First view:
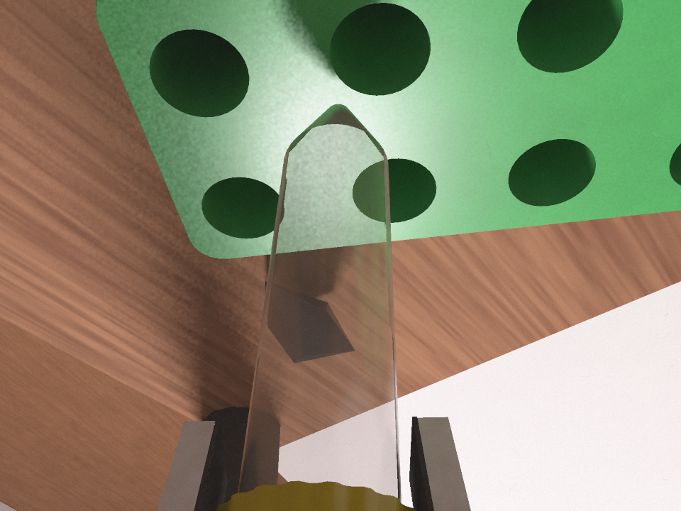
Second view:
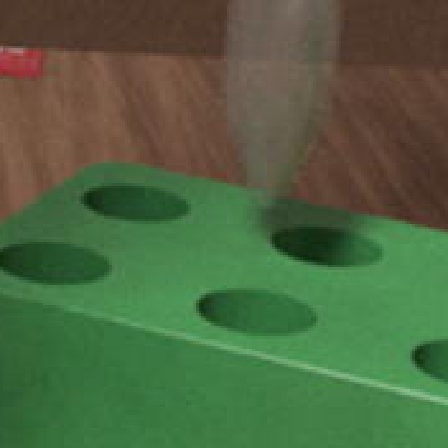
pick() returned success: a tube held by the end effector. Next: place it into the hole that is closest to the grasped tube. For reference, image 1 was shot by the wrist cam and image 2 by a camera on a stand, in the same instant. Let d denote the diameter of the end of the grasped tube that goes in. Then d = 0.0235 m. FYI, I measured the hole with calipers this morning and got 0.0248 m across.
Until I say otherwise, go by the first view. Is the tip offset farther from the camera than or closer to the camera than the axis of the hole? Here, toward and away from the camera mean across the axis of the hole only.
Farther

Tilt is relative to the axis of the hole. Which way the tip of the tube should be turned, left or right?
It should be turned to the left.

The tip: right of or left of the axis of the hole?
Left

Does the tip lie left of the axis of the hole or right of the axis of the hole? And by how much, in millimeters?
11.2 mm left
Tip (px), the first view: (338, 114)
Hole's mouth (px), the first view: (380, 51)
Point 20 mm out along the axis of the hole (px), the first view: (385, 96)
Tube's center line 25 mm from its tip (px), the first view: (335, 179)
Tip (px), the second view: (267, 203)
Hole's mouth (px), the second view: (326, 246)
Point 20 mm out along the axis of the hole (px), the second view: (339, 158)
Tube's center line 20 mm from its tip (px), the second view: (275, 112)
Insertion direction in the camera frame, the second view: [-0.08, 0.87, 0.50]
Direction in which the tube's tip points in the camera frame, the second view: [-0.04, 0.88, 0.48]
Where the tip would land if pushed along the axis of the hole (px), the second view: (261, 247)
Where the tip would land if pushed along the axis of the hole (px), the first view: (337, 92)
